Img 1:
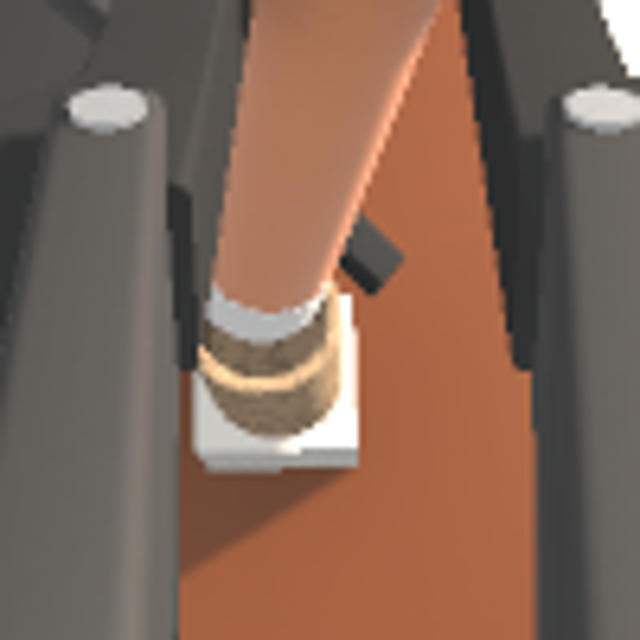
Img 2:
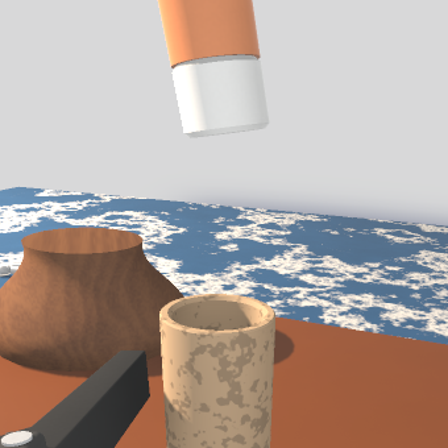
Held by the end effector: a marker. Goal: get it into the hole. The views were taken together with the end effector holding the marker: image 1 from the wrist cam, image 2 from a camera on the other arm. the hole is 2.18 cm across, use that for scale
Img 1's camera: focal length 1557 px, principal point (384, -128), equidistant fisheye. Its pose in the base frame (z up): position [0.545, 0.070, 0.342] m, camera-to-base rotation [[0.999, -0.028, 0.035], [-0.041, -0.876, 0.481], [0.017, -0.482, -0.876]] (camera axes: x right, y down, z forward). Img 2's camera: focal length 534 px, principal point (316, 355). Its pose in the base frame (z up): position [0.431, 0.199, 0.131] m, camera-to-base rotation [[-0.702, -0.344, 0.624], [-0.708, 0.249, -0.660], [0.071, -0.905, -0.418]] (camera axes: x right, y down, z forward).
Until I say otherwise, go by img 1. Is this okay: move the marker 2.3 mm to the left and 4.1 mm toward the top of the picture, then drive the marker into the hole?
No. Tilt the marker's upper end 9 degrees to the left and 7 degrees toward the bottom of the picture, pivoting on its bottom. Then make that move, and guide it straight in.
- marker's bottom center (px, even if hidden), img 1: (258, 283)
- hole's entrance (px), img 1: (259, 314)
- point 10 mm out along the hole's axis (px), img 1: (255, 301)
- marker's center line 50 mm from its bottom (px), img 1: (301, 132)
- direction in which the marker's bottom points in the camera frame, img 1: [-0.17, 0.58, 0.80]
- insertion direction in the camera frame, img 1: [-0.02, 0.48, 0.88]
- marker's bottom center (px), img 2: (228, 133)
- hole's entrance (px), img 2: (218, 311)
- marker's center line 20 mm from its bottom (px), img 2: (210, 26)
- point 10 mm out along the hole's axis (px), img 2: (218, 271)
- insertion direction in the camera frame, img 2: [-0.07, 0.91, 0.42]
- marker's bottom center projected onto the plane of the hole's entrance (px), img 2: (227, 305)
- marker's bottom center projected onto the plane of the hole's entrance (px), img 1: (272, 338)
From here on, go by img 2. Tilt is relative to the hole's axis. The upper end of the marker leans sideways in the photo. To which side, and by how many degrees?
Left, 11°
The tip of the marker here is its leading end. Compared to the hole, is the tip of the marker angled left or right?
Right.
